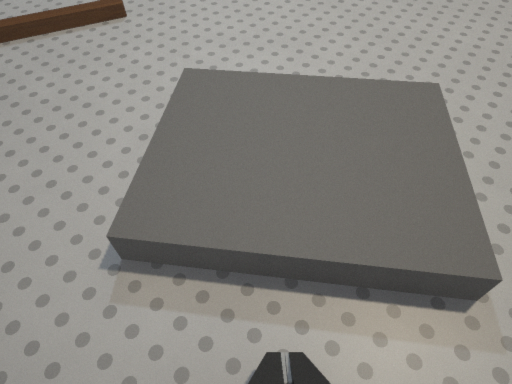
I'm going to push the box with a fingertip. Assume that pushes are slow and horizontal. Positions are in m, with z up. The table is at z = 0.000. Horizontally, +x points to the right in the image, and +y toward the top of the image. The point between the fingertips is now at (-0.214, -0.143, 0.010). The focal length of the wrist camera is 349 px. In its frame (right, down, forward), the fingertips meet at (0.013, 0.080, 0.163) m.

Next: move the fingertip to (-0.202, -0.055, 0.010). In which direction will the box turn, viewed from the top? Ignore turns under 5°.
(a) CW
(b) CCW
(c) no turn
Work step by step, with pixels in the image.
The push goes from (284, 362) to (296, 209).
In the image, it goes mostly up.
The center of mass is at (300, 160).
The push's line passes through the center of mass.
Pushing up, through the center of mass, slides it with almost no turn.
Answer: c

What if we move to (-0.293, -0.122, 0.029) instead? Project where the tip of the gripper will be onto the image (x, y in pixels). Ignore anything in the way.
(113, 304)

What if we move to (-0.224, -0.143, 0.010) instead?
(262, 362)

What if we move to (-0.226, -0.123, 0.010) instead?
(258, 319)
